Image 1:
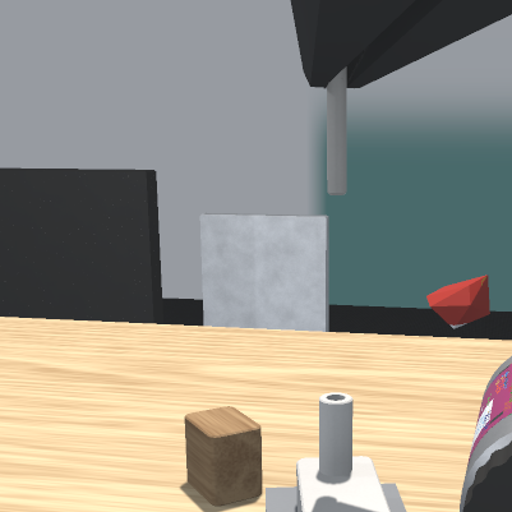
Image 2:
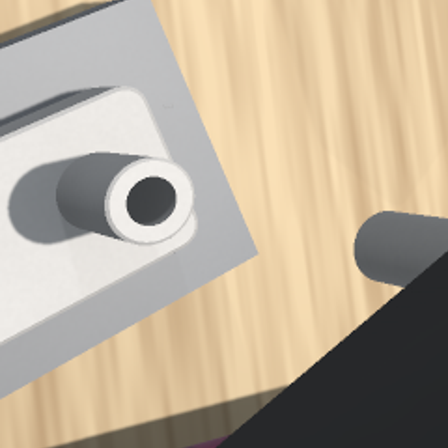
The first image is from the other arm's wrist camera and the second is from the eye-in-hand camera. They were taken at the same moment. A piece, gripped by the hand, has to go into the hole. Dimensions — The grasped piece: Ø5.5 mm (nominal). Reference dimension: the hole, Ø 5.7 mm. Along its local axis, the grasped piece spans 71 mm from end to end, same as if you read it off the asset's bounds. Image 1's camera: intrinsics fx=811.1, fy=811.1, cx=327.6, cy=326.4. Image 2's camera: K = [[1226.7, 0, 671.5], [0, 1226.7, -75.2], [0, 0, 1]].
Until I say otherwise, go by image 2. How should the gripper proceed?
It's lined up and straight, so guide it straight in.
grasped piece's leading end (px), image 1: (337, 194)
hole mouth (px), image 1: (335, 397)
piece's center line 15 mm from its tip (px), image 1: (336, 140)
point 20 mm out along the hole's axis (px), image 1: (336, 332)
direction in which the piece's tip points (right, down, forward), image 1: [0.00, 0.97, 0.24]
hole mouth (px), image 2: (151, 201)
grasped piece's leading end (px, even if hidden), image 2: (381, 245)
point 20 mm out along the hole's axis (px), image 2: (210, 212)
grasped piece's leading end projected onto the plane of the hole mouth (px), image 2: (151, 202)
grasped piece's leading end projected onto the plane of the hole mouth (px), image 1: (336, 397)
